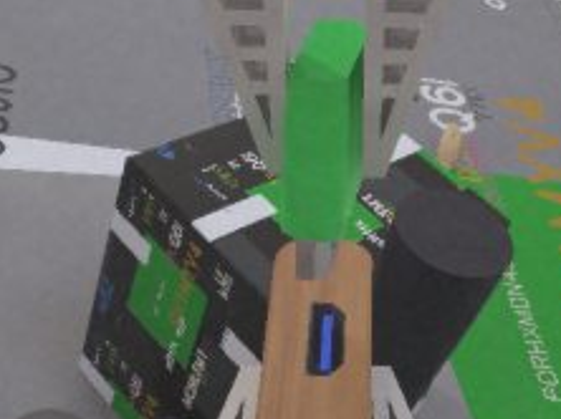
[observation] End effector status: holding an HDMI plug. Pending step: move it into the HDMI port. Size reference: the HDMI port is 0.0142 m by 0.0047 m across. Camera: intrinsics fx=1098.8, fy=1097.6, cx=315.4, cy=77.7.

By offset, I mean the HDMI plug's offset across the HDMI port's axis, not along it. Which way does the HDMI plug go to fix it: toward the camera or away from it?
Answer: Toward the camera, 4.7 mm.
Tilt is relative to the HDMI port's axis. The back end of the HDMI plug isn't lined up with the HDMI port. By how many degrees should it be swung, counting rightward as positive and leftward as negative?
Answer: -2°
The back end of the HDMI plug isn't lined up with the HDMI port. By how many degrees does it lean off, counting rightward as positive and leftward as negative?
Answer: +2°
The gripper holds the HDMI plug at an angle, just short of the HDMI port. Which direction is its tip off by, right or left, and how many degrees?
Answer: Left, 2 degrees
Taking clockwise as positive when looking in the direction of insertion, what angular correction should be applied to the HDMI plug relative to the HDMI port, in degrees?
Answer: -11°
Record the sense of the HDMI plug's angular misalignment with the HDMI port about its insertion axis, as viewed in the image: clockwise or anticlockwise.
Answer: clockwise
